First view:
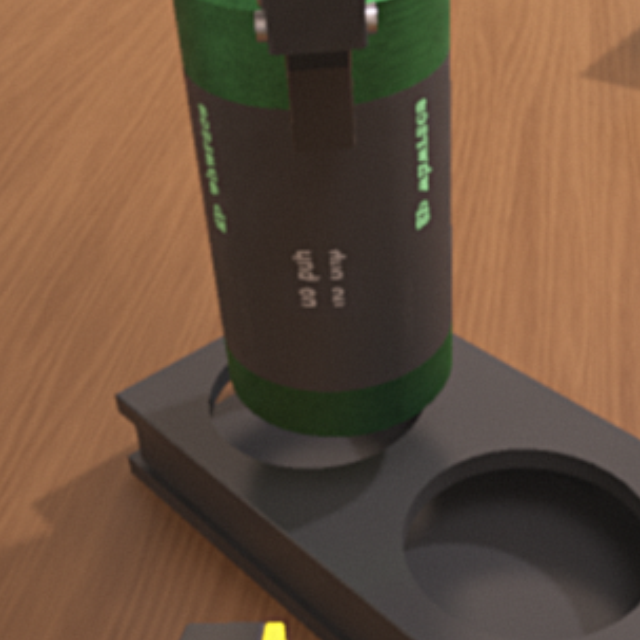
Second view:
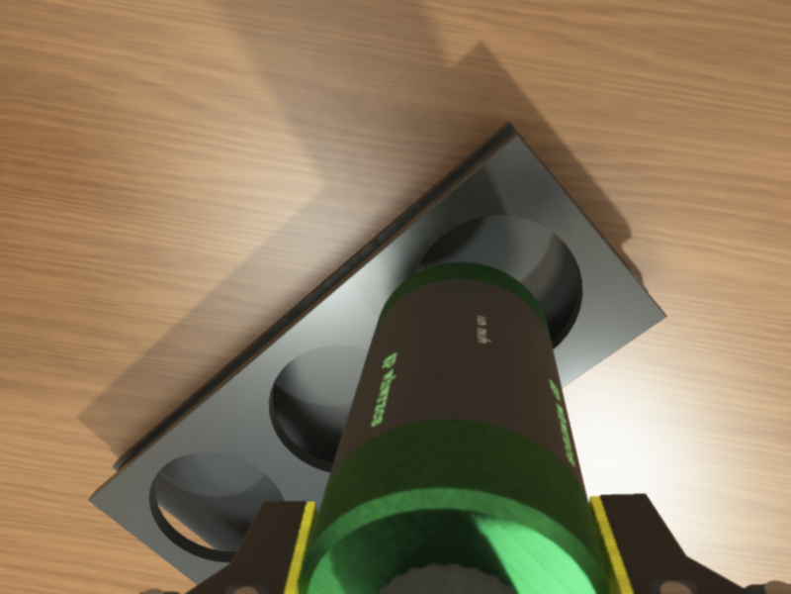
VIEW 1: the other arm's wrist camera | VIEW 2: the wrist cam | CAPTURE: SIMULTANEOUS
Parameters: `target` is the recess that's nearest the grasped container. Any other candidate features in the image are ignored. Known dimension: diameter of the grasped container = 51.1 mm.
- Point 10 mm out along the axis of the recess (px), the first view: (315, 359)
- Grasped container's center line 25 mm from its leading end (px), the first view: (334, 277)
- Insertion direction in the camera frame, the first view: [0.05, 0.84, 0.54]
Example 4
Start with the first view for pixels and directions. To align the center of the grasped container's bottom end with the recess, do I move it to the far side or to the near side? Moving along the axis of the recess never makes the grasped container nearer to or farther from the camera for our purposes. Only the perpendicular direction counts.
Far side
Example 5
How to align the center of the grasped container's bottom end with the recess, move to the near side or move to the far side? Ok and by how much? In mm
11.9 mm to the far side
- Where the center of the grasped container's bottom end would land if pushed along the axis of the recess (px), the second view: (459, 315)
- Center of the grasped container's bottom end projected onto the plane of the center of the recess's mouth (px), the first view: (345, 421)
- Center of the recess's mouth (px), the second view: (496, 296)
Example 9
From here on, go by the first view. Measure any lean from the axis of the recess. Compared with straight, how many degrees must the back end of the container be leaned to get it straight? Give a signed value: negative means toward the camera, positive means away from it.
+3°
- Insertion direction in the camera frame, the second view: [0.06, -0.40, 0.91]
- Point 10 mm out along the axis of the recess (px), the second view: (499, 310)
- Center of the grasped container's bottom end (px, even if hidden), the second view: (461, 339)
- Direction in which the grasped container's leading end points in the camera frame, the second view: [0.11, -0.40, 0.91]
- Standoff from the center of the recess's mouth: 16.9 mm
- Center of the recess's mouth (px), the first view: (318, 391)
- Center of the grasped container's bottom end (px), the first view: (341, 365)
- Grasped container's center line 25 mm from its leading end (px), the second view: (459, 382)
